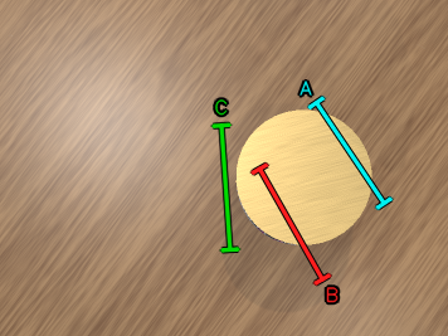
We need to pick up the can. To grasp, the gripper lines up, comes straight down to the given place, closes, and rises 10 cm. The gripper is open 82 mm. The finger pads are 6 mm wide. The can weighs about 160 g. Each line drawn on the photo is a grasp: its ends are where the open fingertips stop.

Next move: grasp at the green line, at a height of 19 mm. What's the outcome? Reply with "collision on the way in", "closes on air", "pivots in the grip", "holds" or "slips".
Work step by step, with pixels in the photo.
Open fingertips: (221, 125) and (230, 249)
Way in: clear.
Between the pads: nothing. They close 4 mm to the side of it.
Answer: closes on air
